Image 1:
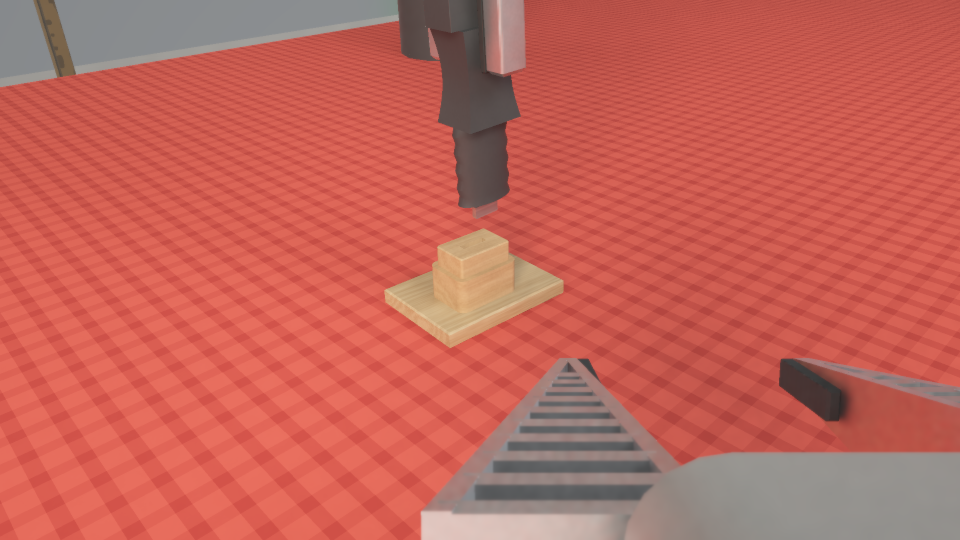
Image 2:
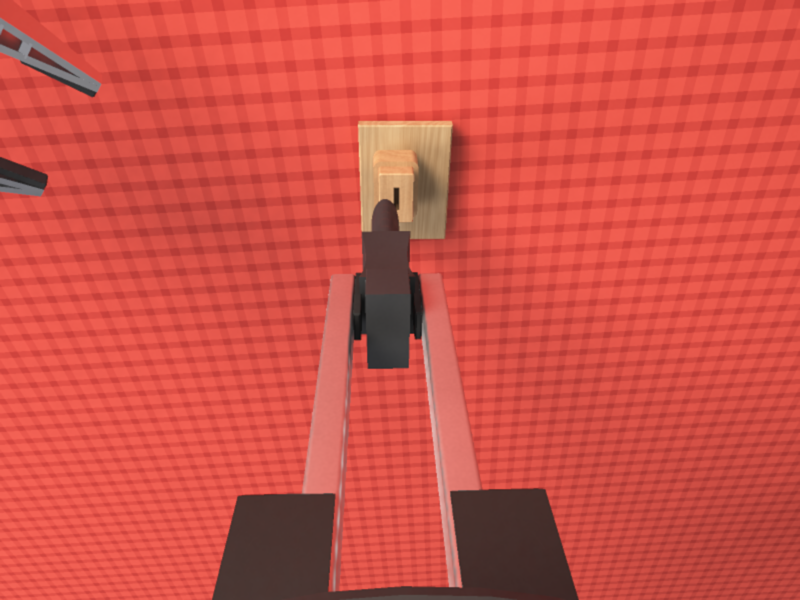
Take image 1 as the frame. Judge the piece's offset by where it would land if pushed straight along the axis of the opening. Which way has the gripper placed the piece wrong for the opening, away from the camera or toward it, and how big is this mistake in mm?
Toward the camera, 2.4 mm.

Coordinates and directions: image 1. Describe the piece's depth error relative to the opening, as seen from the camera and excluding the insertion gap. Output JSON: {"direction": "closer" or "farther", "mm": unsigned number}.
{"direction": "closer", "mm": 2.4}

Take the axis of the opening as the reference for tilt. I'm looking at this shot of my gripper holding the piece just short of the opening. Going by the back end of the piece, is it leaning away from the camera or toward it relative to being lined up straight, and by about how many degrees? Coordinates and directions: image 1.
Toward the camera, 2°

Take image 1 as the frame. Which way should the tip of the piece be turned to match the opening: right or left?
Left

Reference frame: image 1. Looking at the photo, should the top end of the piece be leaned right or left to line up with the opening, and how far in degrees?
Right, 2°

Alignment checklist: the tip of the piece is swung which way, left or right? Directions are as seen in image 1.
right

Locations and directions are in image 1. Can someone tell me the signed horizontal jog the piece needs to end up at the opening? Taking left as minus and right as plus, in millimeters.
-4.2 mm

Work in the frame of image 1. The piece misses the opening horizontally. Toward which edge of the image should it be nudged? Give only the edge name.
left

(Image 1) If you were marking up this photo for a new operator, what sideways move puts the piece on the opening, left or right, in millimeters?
Left, 4.2 mm
